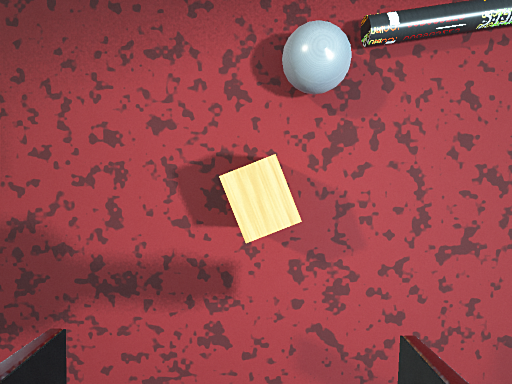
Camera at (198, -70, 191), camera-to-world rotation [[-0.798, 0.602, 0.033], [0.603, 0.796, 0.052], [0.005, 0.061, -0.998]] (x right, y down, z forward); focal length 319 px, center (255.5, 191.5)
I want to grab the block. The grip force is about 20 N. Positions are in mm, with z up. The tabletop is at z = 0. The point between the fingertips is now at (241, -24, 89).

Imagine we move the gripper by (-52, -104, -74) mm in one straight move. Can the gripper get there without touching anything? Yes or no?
No
